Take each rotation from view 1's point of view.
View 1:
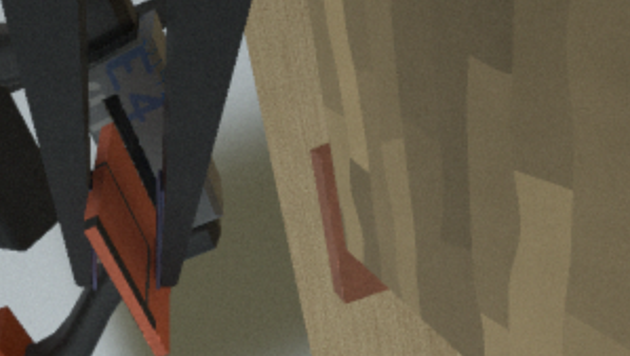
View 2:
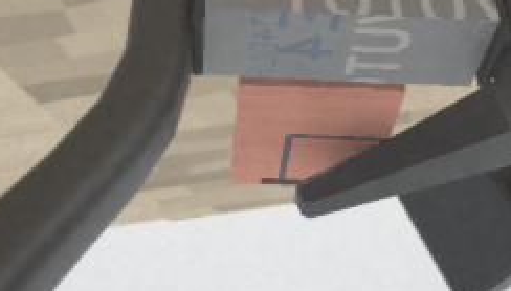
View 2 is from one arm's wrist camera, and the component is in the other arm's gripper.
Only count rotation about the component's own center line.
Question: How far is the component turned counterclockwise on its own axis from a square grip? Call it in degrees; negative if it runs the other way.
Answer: 26
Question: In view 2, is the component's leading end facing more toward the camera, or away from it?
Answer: Toward
